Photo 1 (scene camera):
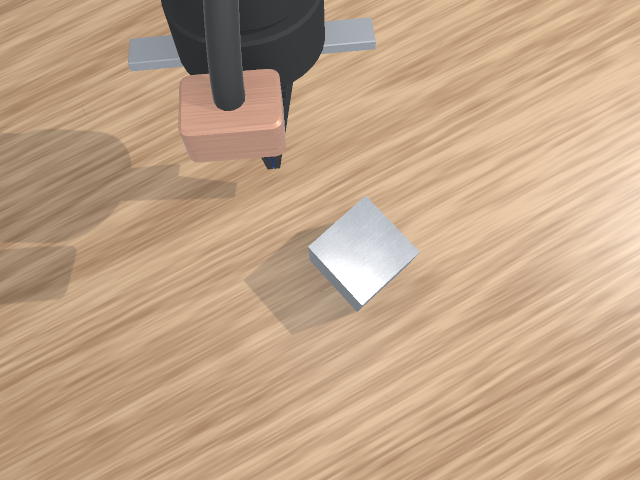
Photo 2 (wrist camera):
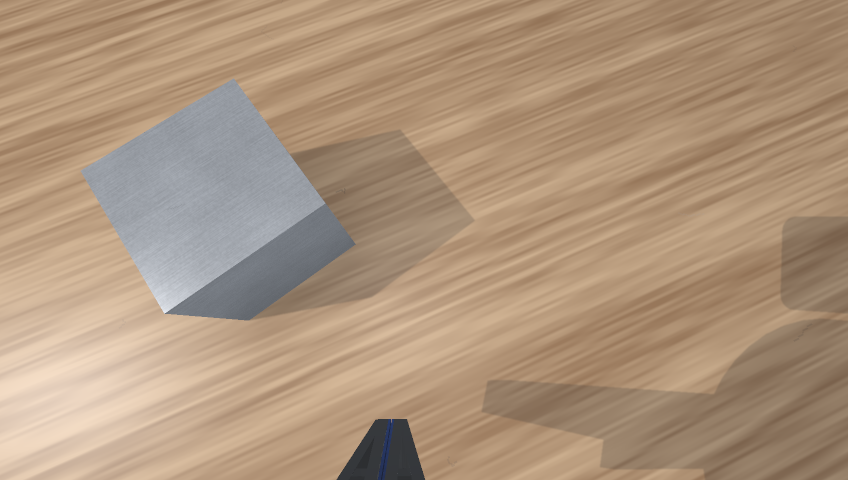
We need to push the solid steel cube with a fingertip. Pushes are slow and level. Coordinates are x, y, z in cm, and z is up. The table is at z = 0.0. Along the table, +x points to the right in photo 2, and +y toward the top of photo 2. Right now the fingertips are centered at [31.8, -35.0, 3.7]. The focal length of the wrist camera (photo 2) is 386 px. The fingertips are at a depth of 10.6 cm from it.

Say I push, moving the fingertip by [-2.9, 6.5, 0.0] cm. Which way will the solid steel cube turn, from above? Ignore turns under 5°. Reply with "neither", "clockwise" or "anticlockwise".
anticlockwise

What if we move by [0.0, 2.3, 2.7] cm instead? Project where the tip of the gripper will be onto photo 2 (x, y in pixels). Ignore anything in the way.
[383, 358]

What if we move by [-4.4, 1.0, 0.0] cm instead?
[234, 401]

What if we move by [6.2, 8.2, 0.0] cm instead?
[585, 163]
